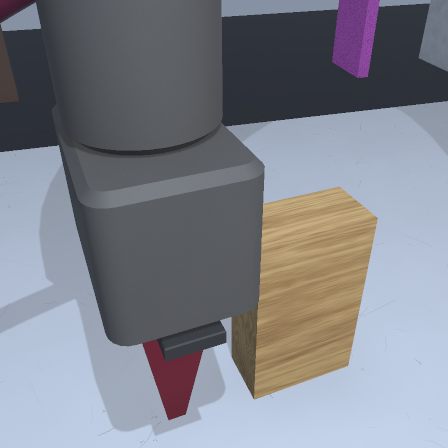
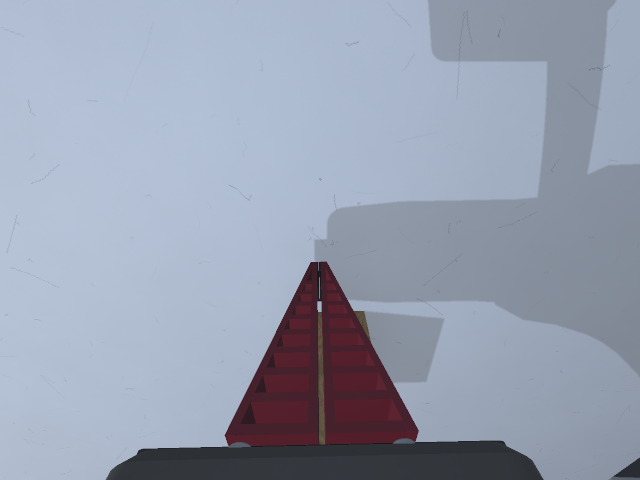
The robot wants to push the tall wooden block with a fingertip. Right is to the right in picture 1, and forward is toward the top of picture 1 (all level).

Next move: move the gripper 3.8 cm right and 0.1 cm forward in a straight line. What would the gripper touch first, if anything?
The tall wooden block
